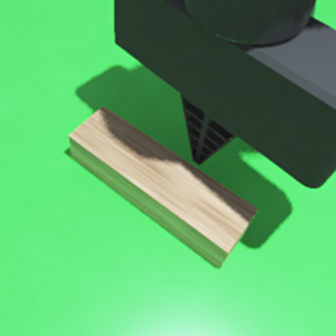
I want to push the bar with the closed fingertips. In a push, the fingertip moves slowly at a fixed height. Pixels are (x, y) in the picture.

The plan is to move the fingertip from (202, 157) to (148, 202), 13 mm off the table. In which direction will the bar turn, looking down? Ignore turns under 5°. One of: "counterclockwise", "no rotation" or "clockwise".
clockwise
